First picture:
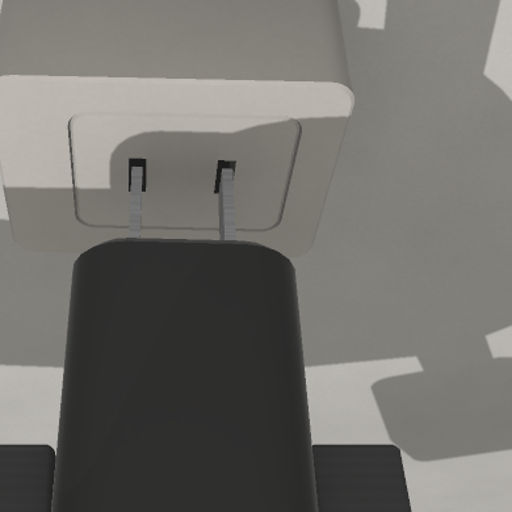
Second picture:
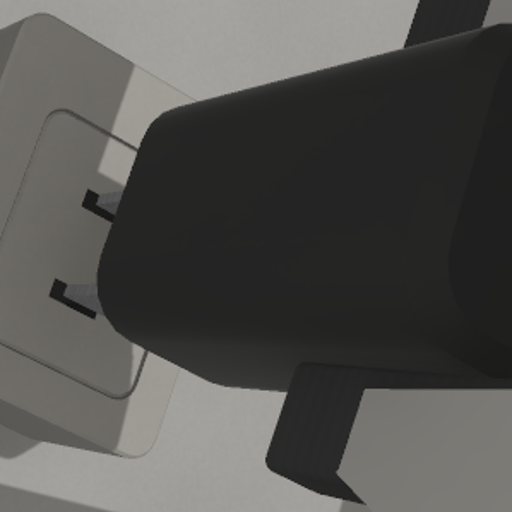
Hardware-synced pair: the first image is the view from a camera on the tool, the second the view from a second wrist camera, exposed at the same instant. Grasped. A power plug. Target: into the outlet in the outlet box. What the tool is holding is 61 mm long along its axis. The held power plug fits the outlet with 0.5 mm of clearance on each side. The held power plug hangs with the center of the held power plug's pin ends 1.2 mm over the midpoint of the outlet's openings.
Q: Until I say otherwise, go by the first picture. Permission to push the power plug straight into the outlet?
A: Yes. It's lined up and straight, so slide it straight in.
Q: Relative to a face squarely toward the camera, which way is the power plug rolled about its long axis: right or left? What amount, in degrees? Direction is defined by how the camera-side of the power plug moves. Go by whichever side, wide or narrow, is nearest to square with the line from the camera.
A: 2.8 degrees right
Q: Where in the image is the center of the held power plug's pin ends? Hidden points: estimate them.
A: (181, 180)
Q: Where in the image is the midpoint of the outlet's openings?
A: (181, 176)
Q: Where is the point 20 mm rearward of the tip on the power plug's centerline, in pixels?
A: (181, 297)
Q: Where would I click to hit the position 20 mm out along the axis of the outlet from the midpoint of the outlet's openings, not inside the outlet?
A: (181, 292)
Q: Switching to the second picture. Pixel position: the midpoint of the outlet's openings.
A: (91, 253)
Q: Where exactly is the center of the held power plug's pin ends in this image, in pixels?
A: (99, 254)
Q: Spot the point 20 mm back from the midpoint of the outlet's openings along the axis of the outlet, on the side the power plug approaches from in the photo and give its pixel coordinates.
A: (196, 245)
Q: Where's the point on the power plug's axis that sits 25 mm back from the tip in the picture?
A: (239, 243)
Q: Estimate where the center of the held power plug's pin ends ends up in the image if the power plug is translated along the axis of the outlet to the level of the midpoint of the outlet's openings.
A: (94, 255)
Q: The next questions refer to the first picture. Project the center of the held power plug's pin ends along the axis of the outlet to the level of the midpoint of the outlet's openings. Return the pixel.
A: (181, 174)
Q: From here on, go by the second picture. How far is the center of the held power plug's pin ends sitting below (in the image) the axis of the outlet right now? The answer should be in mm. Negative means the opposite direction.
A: 0.2
